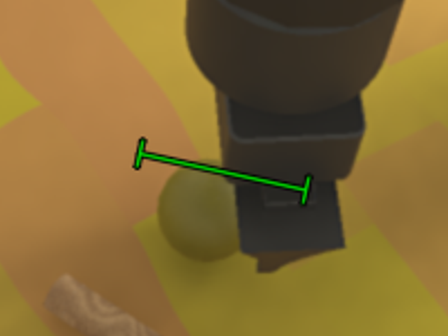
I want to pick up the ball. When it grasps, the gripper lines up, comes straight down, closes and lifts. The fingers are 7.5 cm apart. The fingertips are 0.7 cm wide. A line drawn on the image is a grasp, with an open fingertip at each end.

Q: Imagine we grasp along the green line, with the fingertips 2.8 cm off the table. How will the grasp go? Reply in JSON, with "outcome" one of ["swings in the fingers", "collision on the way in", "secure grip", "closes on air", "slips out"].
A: {"outcome": "slips out"}
